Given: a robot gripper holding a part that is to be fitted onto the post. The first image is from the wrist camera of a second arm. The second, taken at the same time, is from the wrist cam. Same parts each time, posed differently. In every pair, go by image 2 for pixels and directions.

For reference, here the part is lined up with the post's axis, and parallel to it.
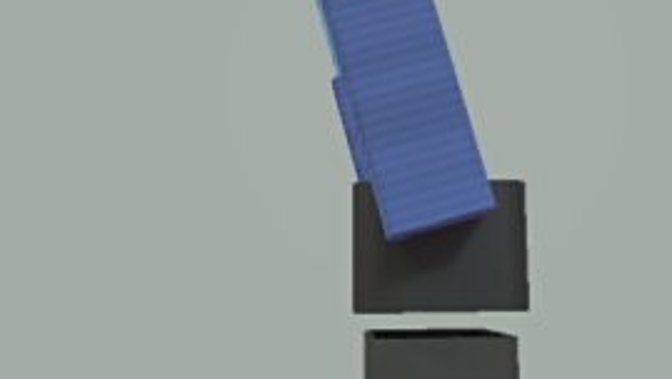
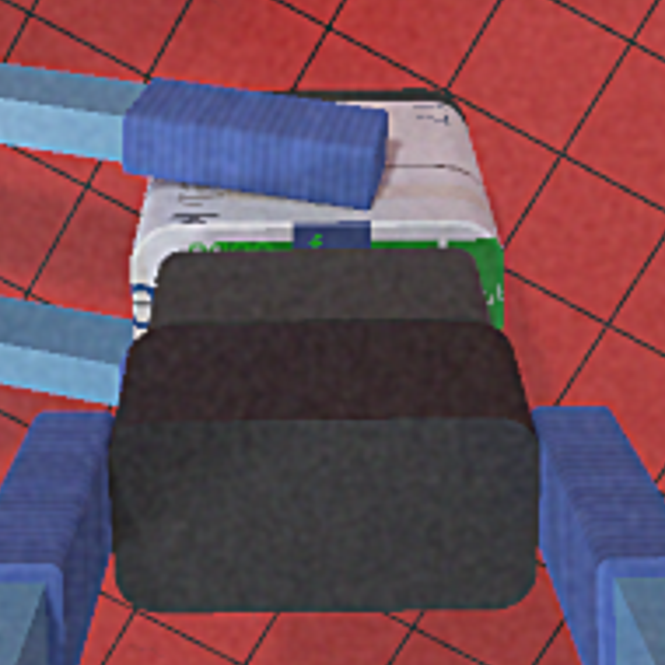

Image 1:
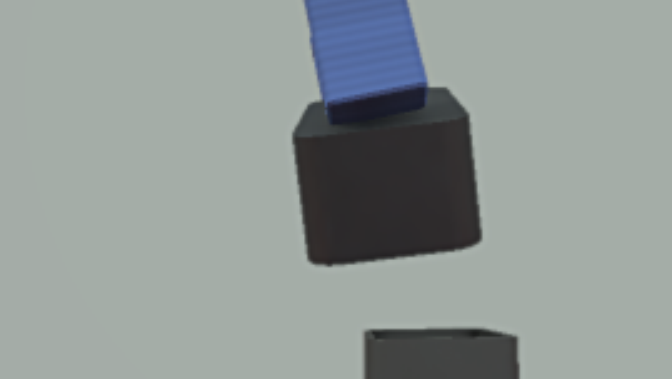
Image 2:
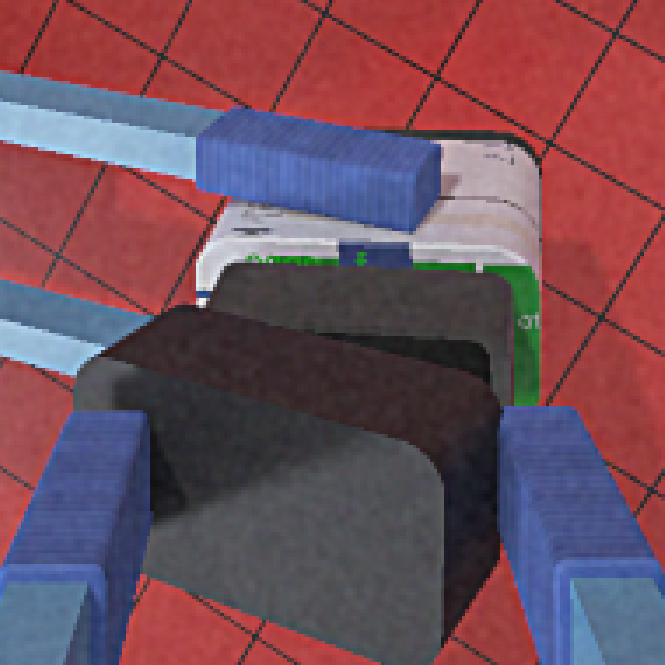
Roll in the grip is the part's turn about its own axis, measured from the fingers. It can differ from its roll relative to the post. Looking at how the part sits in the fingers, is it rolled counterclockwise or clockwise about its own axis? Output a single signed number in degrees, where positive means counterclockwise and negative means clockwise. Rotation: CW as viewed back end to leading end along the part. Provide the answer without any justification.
-2.0

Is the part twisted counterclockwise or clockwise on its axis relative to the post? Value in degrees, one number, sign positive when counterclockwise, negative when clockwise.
-1.5

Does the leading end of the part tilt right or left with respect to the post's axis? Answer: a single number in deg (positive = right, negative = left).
19.0

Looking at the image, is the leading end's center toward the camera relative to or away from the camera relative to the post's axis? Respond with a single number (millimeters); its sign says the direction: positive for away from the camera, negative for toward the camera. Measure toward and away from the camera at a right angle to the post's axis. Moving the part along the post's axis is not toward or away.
-6.0

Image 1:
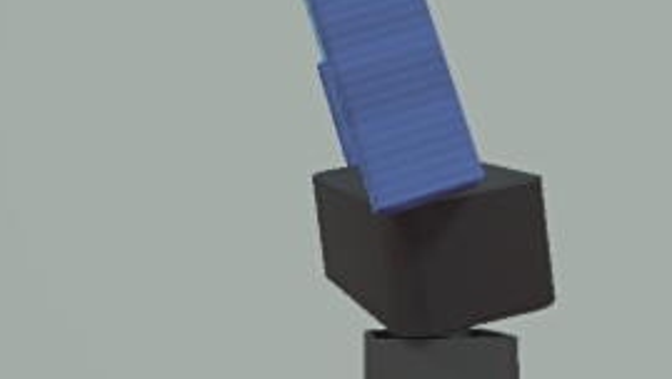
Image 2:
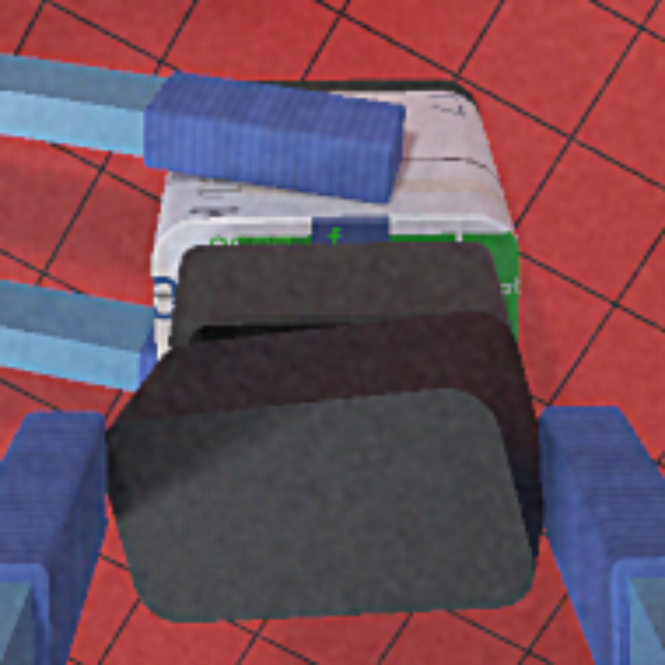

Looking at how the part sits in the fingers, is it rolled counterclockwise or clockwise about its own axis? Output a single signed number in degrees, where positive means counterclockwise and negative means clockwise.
14.1

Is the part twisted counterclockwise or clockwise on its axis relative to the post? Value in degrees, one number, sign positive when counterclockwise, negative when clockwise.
15.2

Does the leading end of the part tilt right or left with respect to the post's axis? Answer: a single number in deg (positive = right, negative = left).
15.3

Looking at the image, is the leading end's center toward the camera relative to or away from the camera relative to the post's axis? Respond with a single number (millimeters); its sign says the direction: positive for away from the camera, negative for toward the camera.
-0.3

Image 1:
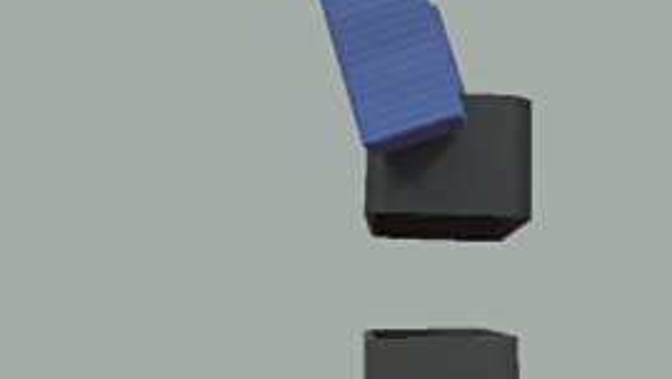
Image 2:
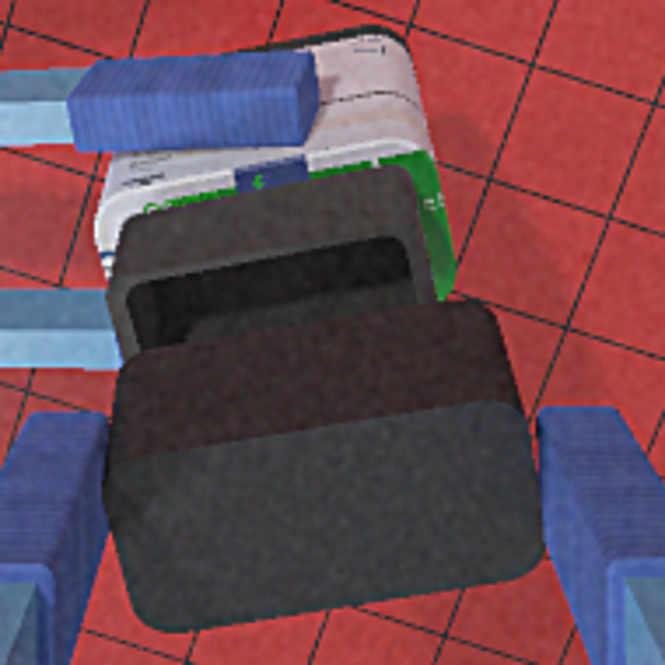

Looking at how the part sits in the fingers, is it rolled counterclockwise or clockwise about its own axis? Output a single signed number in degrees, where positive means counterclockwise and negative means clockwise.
8.9

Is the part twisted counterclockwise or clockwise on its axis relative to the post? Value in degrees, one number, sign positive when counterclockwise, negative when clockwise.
-2.2

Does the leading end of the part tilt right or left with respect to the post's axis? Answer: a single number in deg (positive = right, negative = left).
-1.5

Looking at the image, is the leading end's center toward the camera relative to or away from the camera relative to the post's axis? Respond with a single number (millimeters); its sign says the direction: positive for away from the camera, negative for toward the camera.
1.3
